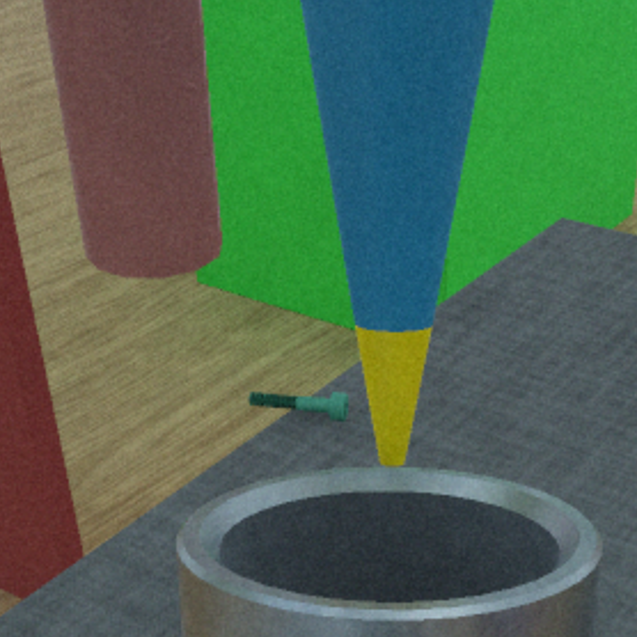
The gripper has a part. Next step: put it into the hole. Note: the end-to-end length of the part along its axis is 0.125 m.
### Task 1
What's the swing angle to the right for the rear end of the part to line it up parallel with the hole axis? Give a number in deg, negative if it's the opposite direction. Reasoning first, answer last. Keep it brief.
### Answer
Leading end at (392, 462)
20 mm back along its center line: (395, 142)
If it were straight, that would be at (395, 142)
The difference has a component of 0.0 px to the left
At about 16.66 px/mm, that's 0.0 / 16.66 = 0.0 mm
Its rear end leans asin(0.0 / 20) = 0° that way
Answer: 0
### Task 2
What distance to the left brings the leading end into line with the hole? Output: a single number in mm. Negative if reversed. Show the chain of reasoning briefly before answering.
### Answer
Leading end at (392, 462), hole at (390, 527)
Gap along the axis ≈ 2.9 mm
Pushed straight in, it lands at (391, 504)
Its miss has a component of 1.3 px to the right
Scale that way ≈ 15.21 px/mm
Offset = 1.3 / 15.21 = 0.1 mm
Answer: 0.1
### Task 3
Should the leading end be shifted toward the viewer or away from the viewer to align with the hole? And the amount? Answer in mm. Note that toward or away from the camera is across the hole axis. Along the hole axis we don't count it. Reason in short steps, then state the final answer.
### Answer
Leading end at (392, 462), hole at (390, 527)
Gap along the axis ≈ 2.9 mm
Pushed straight in, it lands at (391, 504)
Its miss has a component of 23.1 px away from the viewer
Scale that way ≈ 5.05 px/mm
Offset = 23.1 / 5.05 = 4.6 mm
Answer: 4.6 mm toward
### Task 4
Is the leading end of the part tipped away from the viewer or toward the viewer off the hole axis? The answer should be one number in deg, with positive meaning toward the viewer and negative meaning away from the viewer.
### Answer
0
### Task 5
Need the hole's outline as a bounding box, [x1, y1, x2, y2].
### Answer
[218, 476, 560, 593]
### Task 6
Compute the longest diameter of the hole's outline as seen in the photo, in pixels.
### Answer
342
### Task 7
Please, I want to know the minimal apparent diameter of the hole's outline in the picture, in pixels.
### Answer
118
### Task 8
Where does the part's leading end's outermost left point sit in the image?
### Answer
(379, 462)
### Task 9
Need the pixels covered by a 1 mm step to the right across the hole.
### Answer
15.6
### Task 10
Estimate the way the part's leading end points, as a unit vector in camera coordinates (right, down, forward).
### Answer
[-0.02, 0.92, 0.39]
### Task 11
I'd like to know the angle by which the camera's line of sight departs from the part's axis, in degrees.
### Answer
73
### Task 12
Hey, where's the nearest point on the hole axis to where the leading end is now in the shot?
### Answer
(390, 483)
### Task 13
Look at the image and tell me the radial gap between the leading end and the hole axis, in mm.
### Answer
4.6
